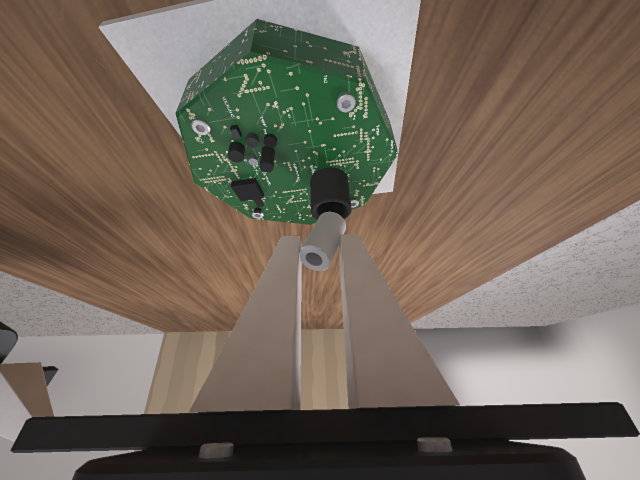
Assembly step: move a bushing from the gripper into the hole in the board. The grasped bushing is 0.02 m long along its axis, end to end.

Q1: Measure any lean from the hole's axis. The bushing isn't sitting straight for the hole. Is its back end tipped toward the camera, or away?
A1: Toward
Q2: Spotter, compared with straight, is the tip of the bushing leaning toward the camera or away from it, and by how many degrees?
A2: Away from the camera, 22°
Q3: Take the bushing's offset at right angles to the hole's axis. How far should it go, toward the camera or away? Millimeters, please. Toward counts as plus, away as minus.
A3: -1.5 mm
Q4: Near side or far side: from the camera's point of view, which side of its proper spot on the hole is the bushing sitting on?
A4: Near side
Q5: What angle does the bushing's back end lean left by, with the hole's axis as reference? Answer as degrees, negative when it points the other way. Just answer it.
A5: 19
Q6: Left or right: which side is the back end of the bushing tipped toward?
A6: Left
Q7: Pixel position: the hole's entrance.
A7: (331,212)
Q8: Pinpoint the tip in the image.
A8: (332,224)
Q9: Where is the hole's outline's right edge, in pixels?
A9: (346,211)
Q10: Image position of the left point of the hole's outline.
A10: (316,213)
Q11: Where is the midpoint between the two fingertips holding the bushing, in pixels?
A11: (319,240)
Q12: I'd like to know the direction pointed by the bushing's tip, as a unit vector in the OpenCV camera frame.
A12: [0.33, -0.62, 0.71]
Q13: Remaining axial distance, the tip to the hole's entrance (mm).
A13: 6.4 mm
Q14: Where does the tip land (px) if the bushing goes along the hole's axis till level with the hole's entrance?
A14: (331,210)
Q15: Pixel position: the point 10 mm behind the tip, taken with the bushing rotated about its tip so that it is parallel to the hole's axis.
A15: (333,247)
